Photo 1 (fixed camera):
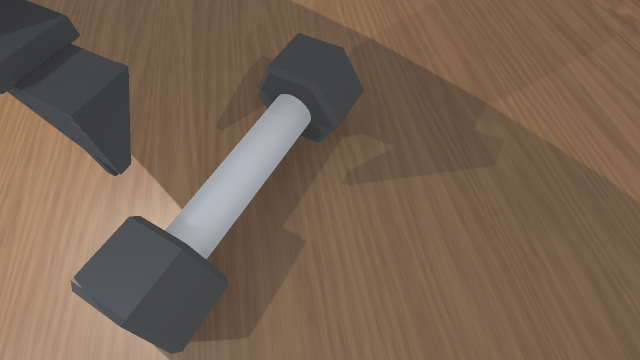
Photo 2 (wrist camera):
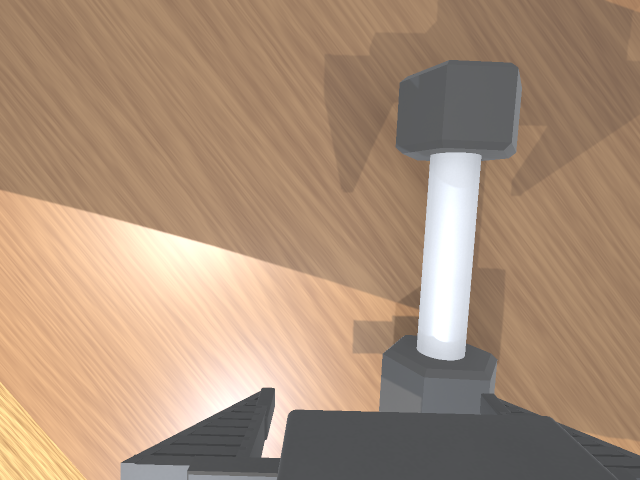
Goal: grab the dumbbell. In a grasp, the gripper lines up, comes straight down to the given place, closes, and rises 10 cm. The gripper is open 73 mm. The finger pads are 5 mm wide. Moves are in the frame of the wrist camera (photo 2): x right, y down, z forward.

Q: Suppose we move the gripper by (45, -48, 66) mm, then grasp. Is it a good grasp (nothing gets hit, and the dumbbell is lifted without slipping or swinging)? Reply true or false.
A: true

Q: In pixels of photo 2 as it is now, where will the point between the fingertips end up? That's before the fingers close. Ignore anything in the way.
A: (442, 257)

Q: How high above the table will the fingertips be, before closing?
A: 18 mm
